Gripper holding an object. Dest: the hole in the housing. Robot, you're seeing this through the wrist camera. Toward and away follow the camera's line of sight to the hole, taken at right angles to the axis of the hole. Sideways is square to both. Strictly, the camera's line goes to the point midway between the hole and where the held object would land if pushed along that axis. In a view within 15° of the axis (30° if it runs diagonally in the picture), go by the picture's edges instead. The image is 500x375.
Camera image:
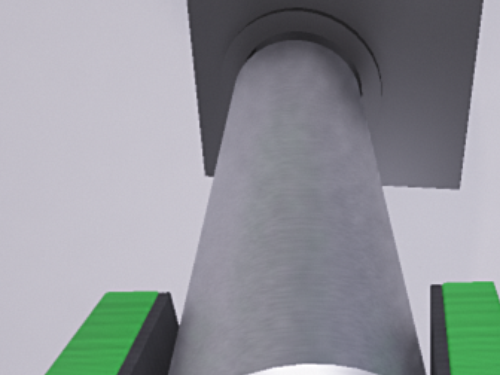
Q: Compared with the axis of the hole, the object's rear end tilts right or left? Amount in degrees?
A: Right, 7 degrees
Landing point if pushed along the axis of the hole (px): [302, 90]
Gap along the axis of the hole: 8.7 mm
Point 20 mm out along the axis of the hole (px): [292, 115]
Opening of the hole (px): [301, 90]
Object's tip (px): [298, 101]
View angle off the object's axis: 22 degrees
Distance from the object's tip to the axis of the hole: 0.0 mm
